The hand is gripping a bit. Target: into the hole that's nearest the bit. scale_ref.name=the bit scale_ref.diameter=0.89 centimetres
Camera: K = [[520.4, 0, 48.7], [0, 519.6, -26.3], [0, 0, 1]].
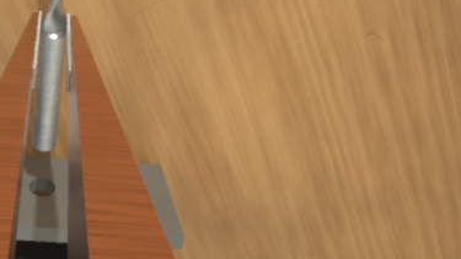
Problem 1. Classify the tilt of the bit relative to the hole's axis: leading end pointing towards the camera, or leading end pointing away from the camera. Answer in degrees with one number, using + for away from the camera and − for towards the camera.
3
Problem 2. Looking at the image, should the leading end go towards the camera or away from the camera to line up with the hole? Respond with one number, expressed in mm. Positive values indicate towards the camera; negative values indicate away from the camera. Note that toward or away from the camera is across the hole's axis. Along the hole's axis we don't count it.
-3.2
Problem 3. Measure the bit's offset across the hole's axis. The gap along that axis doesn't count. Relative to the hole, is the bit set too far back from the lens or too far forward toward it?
Too far forward toward the lens, 3.2 mm.
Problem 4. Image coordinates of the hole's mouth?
(42, 187)
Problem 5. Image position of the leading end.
(43, 145)
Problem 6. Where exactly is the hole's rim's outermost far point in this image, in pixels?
(43, 178)
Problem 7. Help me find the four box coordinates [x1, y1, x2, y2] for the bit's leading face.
[33, 138, 53, 151]
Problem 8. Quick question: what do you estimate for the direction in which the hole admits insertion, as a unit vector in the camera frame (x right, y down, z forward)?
[-0.08, 0.96, 0.28]
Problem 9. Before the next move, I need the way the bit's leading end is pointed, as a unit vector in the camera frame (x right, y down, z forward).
[-0.08, 0.94, 0.33]
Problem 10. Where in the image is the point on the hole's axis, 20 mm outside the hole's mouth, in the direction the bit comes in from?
(46, 140)
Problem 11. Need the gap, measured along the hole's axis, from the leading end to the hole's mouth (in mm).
20.1 mm
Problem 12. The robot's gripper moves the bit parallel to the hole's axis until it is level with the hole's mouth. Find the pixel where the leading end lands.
(39, 193)
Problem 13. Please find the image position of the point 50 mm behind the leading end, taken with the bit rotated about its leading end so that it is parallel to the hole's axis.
(54, 11)
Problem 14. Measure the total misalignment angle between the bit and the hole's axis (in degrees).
3°
